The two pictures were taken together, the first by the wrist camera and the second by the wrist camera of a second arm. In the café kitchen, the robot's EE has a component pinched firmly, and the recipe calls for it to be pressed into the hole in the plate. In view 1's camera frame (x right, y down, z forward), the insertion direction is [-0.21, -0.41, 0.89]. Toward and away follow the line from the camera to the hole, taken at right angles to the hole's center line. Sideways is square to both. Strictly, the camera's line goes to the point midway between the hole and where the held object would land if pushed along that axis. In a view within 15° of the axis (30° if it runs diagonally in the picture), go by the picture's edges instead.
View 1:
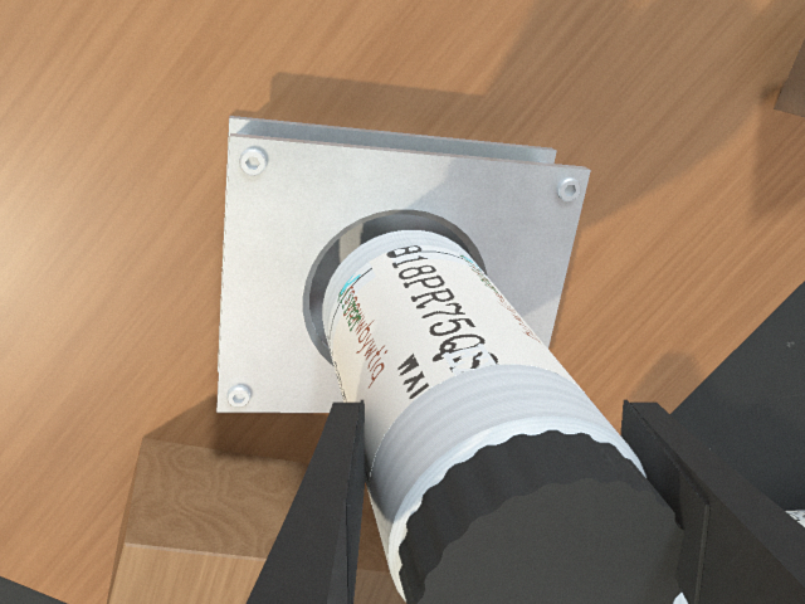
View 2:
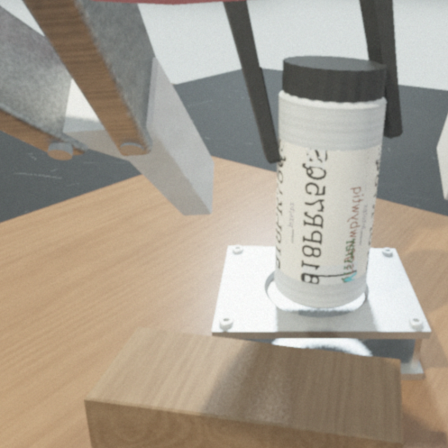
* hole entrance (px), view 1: x=397, y=300
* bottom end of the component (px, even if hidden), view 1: x=403, y=306
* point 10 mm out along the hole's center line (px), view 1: x=405, y=316
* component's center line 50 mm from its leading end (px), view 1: x=453, y=401
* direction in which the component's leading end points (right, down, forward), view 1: [-0.21, -0.41, 0.89]
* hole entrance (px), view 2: x=316, y=286
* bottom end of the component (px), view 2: x=320, y=284
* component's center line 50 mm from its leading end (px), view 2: x=326, y=189
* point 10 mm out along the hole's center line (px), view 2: x=317, y=268
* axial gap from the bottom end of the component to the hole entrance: 1.5 mm
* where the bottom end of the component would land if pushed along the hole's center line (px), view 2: x=319, y=287
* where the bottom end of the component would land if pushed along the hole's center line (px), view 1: x=402, y=303

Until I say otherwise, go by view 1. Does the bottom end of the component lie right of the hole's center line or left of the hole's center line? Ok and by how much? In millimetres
right, 0.8 mm

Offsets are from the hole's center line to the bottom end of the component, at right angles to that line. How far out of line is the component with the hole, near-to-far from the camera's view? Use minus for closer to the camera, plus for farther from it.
+1.5 mm

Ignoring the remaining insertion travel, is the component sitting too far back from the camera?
Yes.
